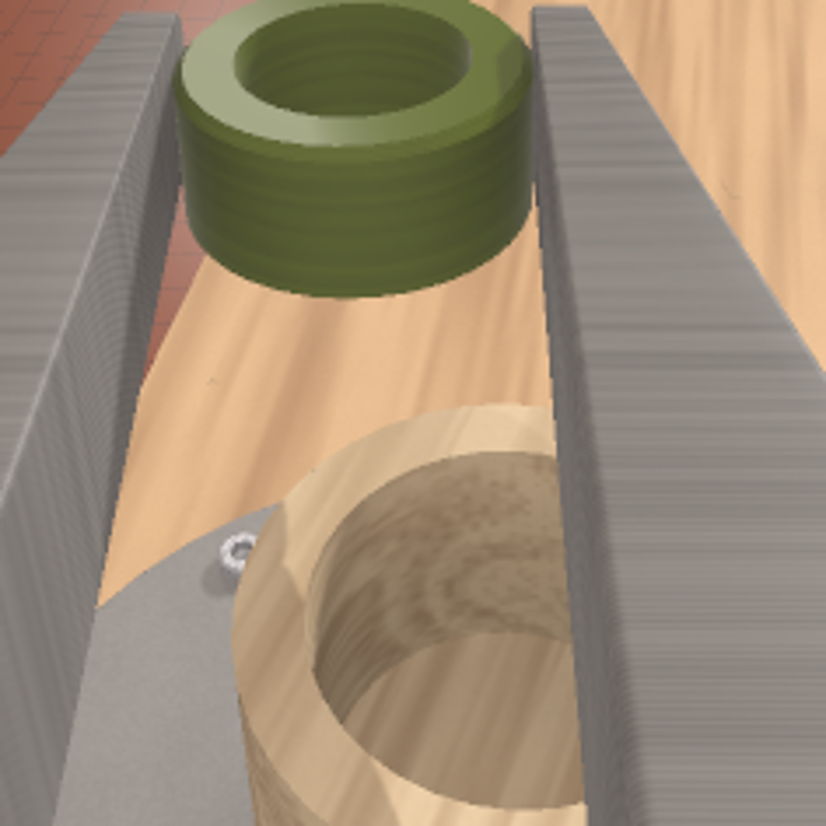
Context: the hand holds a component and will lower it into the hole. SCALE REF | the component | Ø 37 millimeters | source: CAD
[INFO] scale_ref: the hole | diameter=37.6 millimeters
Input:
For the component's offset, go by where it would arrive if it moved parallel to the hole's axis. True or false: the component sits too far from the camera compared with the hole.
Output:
True
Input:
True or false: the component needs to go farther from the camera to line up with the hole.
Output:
False
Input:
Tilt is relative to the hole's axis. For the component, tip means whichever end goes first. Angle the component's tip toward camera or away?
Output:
away
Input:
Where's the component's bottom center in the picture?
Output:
(358, 191)
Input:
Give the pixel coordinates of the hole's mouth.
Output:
(511, 608)
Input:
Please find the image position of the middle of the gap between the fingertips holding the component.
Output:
(357, 62)
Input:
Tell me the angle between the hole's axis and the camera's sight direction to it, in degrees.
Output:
38°
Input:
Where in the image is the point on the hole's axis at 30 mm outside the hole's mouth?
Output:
(513, 357)
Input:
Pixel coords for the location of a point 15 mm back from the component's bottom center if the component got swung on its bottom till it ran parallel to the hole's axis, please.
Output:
(352, 72)
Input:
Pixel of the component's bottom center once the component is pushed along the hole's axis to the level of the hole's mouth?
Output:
(366, 325)
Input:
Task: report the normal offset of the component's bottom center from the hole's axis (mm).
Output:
40.3 mm
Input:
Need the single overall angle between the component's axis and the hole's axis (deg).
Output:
3°
